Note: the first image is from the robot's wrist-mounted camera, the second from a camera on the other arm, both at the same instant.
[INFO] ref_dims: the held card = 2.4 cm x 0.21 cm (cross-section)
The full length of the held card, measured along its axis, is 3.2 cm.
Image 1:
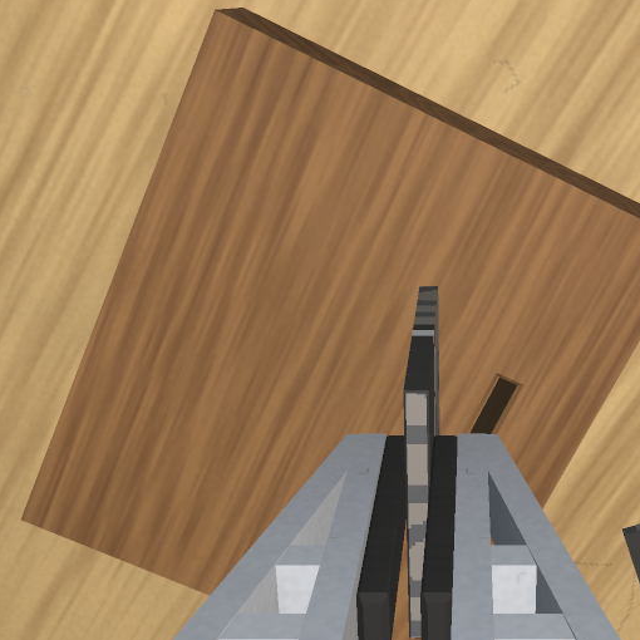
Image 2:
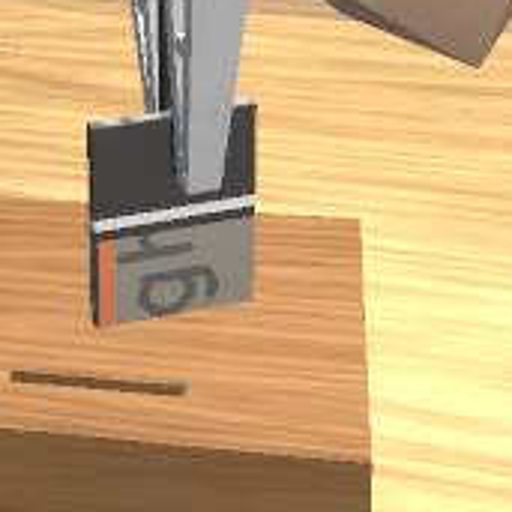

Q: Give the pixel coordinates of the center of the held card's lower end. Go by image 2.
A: [172, 310]
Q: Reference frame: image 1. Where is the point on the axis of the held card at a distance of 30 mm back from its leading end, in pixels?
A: [419, 509]
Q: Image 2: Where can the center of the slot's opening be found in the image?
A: [95, 380]
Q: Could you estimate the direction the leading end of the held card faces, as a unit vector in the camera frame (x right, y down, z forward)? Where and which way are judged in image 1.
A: [-0.01, -0.32, 0.95]
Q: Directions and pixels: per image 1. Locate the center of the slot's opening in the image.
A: [464, 463]
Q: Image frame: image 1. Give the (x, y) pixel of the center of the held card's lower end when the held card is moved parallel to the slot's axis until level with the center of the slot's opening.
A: [432, 365]
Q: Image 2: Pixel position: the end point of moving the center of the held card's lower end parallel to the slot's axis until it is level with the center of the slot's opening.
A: [173, 347]
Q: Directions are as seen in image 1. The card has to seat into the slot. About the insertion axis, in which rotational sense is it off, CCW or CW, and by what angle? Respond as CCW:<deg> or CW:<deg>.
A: CCW:25.9
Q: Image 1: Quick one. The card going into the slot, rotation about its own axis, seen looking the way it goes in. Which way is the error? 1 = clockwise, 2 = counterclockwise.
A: 2
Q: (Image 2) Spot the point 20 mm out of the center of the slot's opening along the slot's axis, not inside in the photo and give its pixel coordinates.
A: [90, 258]
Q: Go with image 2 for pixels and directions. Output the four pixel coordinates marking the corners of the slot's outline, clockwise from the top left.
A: [11, 367], [183, 382], [182, 394], [7, 378]
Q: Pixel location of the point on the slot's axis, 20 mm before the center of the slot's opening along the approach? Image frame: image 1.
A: [463, 547]
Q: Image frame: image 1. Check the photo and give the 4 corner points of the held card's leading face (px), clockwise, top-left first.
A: [419, 285], [438, 285], [440, 477], [422, 477]
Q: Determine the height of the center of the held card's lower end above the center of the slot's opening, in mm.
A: 6 mm
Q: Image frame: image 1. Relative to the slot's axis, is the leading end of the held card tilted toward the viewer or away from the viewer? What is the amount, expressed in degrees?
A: Away, 0.8°
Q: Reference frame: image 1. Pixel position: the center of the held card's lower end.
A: [430, 384]
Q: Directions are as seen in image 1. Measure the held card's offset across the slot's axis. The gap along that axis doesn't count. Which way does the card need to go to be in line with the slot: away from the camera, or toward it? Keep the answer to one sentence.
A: It needs to go away from the camera.
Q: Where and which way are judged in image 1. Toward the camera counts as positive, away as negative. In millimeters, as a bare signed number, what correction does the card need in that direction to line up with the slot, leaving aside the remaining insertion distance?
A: -13
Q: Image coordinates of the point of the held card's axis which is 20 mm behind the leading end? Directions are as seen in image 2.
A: [172, 189]
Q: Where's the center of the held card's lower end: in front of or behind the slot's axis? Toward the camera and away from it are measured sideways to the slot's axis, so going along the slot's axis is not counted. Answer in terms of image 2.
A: Behind
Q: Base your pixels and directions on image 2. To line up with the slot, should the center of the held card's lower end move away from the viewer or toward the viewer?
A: Toward
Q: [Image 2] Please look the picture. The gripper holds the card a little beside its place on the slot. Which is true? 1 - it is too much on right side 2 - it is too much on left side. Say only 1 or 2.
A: 1
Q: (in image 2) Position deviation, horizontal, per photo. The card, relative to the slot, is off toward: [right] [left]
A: Right
